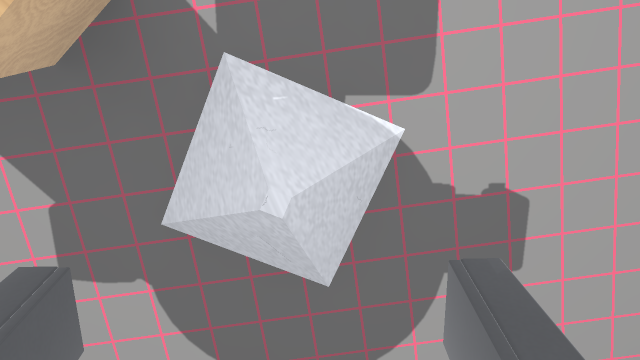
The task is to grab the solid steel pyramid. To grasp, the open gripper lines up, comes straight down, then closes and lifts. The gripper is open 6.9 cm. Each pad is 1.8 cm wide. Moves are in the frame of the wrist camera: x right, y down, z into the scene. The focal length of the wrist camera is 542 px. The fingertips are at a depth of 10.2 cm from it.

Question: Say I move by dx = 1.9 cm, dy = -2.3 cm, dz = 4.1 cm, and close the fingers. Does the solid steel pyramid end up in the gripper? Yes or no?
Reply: No
